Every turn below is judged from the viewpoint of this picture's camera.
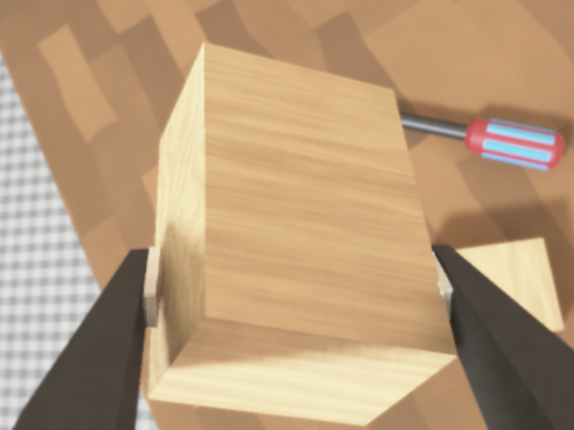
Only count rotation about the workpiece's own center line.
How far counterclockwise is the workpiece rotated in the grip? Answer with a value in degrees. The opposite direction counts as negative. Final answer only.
-20
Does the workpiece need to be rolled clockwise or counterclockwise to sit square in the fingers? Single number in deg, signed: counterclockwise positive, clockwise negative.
20
